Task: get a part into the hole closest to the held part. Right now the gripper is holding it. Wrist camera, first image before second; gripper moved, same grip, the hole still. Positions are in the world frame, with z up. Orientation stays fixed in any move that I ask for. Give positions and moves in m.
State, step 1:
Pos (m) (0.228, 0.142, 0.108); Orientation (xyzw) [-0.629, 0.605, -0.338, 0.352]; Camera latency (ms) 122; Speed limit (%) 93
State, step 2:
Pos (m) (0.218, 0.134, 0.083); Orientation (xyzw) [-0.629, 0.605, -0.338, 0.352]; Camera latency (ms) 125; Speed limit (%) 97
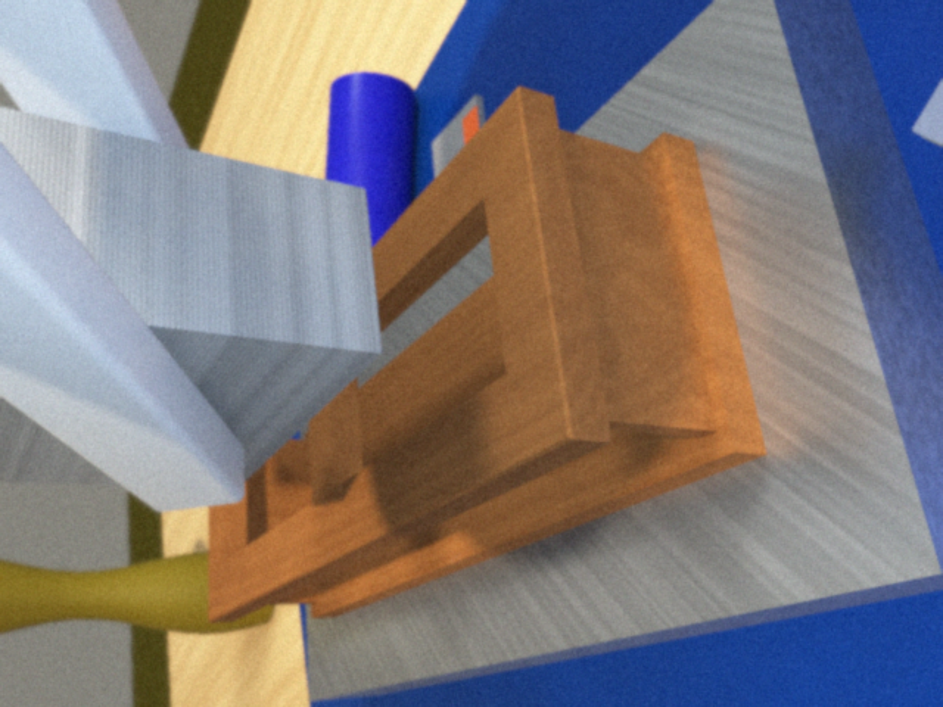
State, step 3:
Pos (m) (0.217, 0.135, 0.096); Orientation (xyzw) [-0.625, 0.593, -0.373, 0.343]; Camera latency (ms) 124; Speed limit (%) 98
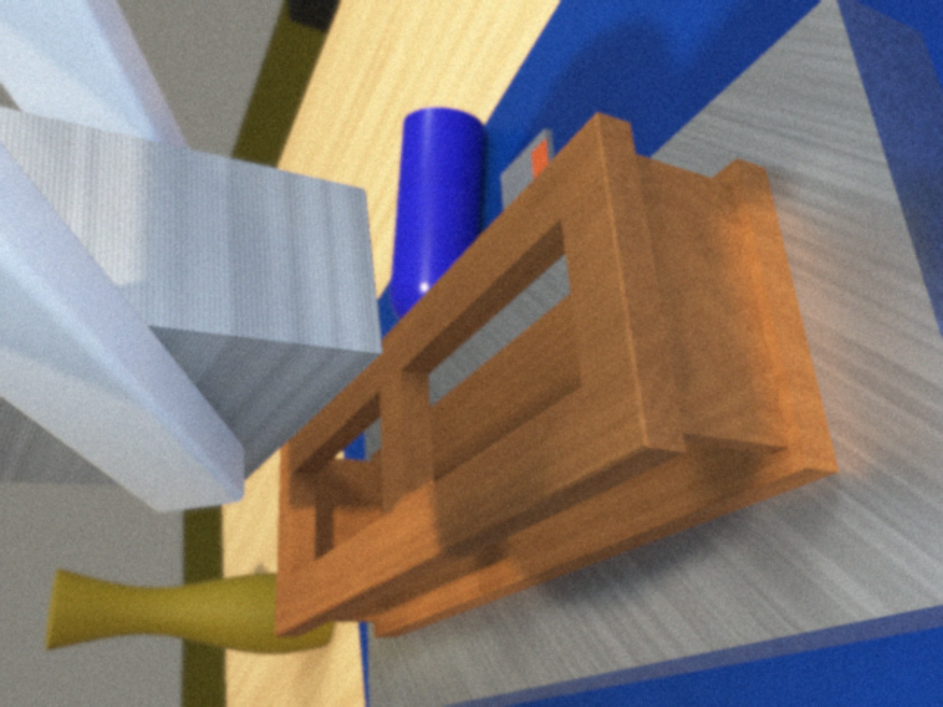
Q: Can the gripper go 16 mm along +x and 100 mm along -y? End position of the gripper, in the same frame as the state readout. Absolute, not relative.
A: (0.233, 0.035, 0.096)

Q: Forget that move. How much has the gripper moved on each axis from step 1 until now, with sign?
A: (-0.011, -0.007, -0.012)

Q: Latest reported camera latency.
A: 124 ms

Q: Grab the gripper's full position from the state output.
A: (0.217, 0.135, 0.096)
